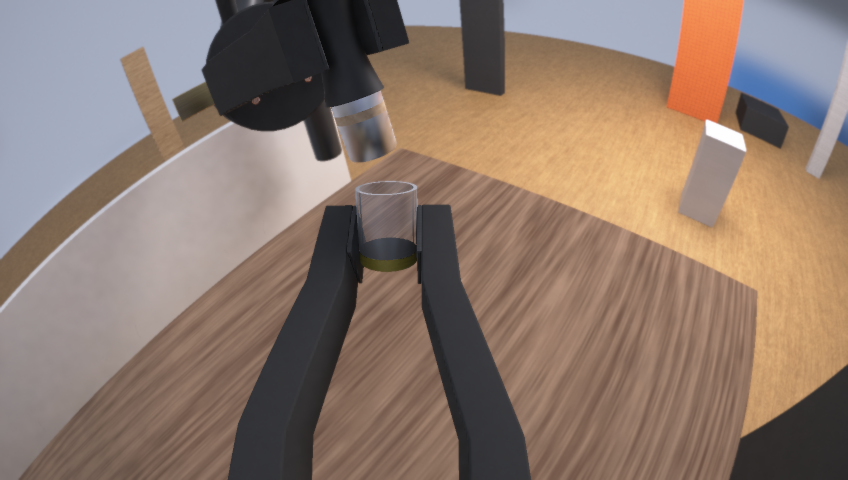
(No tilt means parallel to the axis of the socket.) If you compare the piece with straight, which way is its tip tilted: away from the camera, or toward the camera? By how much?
Away from the camera, 11 degrees

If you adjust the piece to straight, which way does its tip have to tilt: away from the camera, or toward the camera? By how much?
Toward the camera, 11 degrees

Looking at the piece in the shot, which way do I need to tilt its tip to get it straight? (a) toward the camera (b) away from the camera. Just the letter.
a

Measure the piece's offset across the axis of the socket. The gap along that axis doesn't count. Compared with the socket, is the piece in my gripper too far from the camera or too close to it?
It's too far from the camera.

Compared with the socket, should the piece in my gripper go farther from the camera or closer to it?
It should go closer to the camera.

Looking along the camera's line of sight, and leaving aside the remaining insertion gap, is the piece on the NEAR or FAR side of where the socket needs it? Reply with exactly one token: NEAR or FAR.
FAR

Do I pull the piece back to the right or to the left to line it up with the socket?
right

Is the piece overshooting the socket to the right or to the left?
left

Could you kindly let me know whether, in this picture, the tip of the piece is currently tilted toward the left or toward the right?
The tip is tilted toward the right.
